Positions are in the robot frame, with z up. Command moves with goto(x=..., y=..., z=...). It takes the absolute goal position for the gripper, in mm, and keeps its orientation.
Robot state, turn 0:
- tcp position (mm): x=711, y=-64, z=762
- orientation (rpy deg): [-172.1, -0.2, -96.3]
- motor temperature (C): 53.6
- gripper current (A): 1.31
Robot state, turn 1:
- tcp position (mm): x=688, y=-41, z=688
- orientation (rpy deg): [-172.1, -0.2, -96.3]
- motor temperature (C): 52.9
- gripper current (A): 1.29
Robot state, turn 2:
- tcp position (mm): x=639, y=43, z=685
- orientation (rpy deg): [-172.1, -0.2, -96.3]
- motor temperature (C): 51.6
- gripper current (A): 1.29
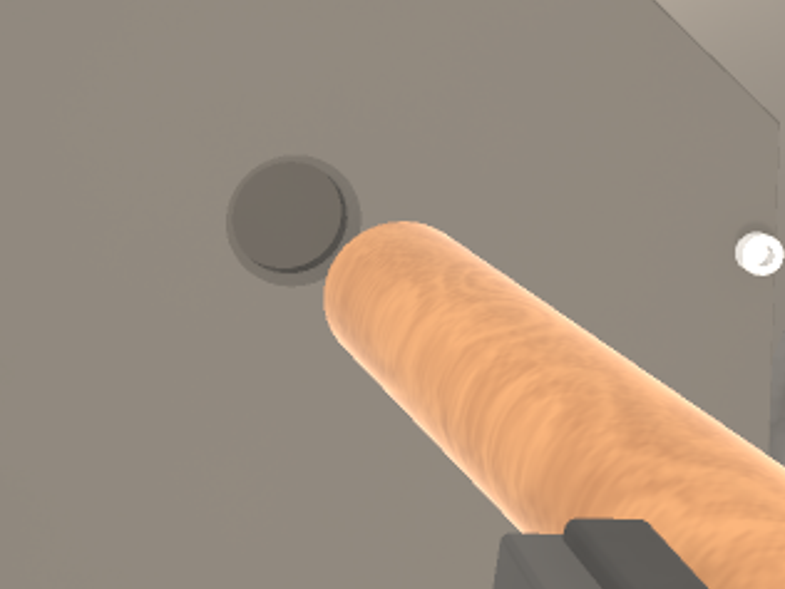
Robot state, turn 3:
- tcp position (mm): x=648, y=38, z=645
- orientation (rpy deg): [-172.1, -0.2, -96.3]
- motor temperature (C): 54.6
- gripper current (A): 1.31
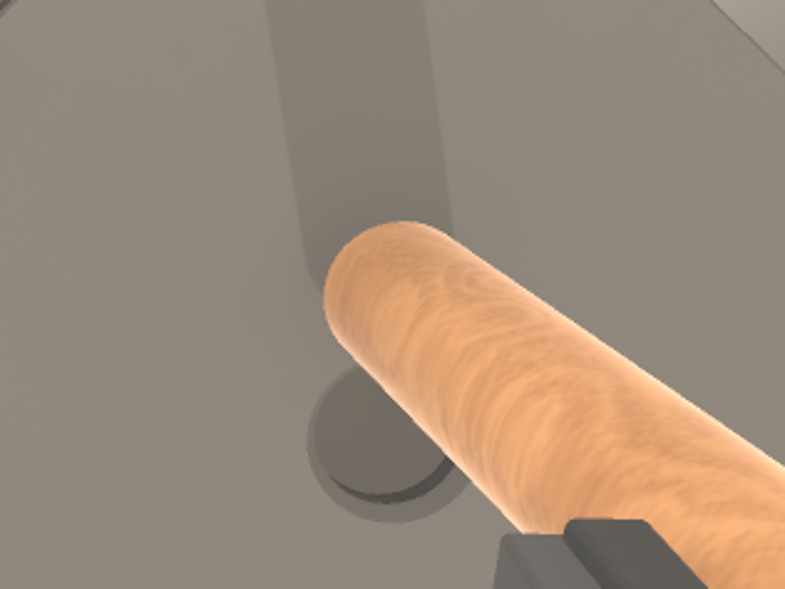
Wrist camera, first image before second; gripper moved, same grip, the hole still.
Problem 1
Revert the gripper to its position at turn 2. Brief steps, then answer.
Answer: Now at x=648, y=38, z=645
Move by x=-9, y=5, z=40
x: 648 - 9 = 639
y: 38 + 5 = 43
z: 645 + 40 = 685
So: goto(x=639, y=43, z=685)

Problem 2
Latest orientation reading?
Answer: [-172.1, -0.2, -96.3]
